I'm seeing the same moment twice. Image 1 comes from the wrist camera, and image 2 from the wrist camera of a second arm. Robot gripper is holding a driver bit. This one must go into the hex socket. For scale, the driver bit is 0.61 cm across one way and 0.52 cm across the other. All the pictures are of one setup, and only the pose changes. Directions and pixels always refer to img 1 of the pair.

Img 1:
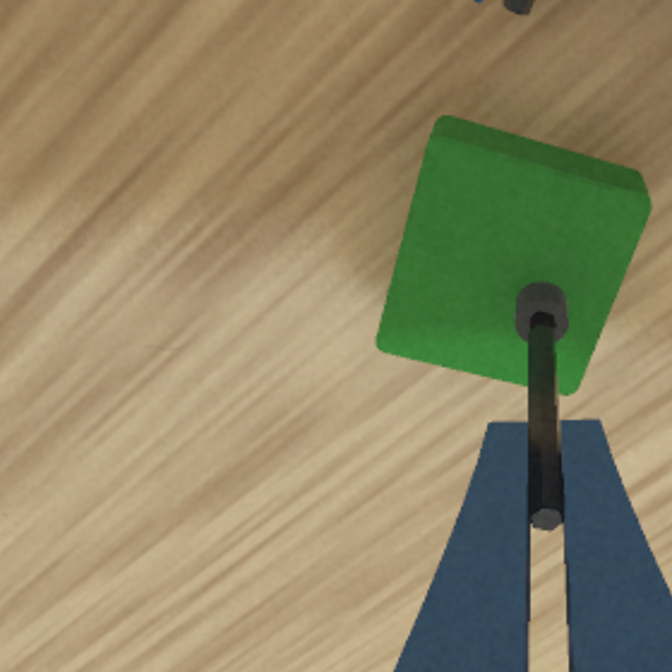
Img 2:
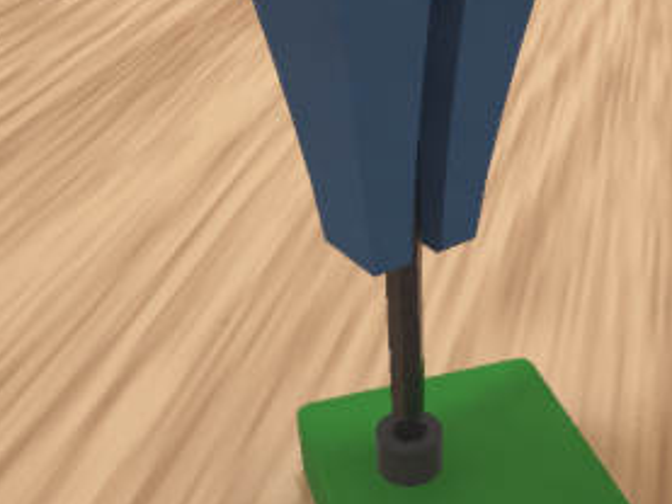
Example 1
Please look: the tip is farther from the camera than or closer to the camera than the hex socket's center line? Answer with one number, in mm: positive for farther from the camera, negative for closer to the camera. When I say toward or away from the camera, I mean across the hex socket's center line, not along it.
0.0
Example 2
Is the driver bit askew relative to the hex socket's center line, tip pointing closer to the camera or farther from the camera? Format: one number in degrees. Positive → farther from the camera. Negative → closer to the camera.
0
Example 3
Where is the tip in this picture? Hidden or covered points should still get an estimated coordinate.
(542, 334)
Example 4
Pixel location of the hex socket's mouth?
(541, 323)
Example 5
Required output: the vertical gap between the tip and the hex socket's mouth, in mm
4.4 mm

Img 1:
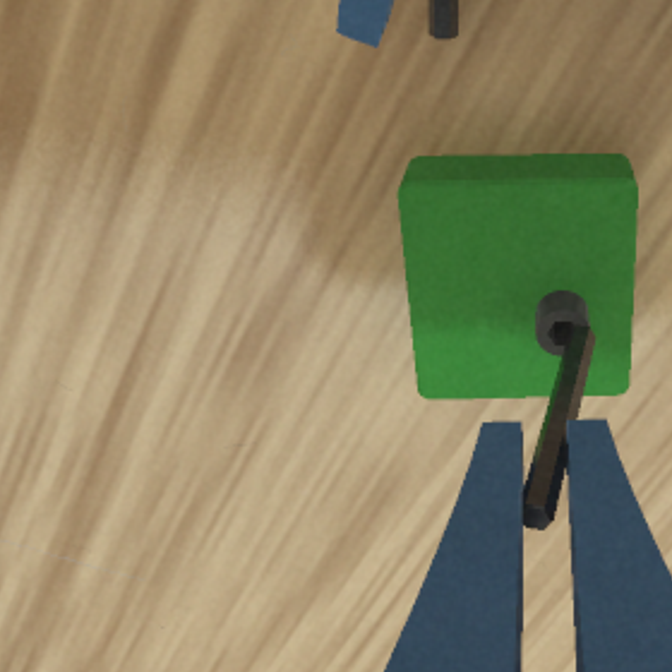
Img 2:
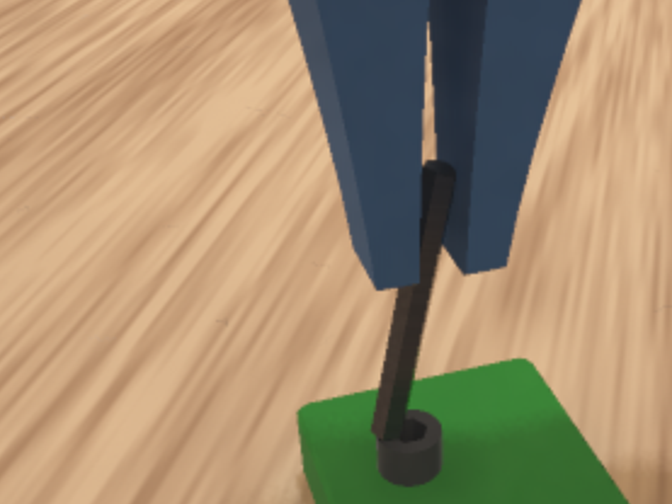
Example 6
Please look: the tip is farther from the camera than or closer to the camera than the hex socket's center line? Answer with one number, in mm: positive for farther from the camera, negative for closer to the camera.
0.4
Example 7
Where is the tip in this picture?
(582, 335)
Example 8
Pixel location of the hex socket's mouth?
(563, 333)
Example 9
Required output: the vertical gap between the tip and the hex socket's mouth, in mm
0.7 mm

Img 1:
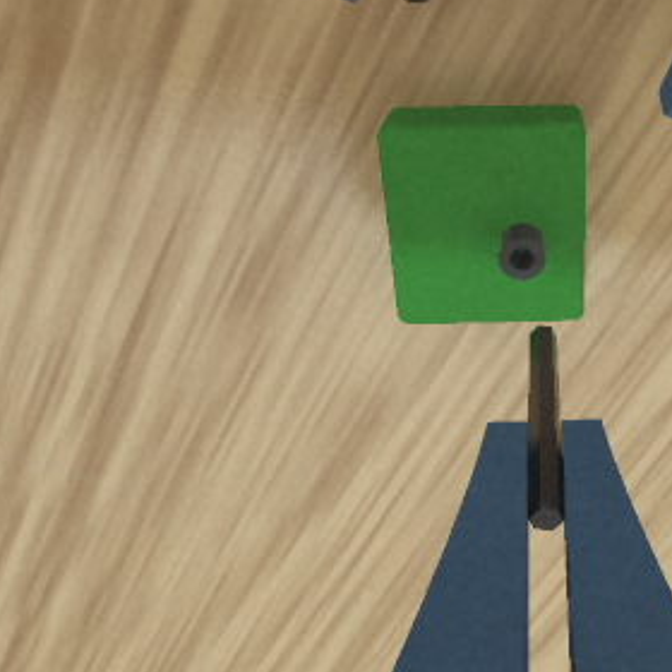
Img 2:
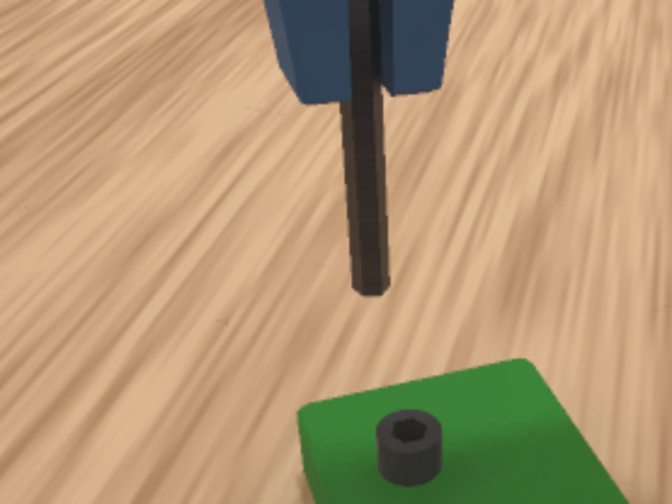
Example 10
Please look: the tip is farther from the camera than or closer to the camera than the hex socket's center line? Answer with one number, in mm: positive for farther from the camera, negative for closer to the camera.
2.3
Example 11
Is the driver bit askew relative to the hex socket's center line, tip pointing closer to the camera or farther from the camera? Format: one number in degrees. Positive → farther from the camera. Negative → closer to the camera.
0
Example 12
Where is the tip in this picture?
(543, 335)
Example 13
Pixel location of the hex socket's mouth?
(522, 259)
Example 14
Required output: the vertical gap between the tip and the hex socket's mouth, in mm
29.7 mm
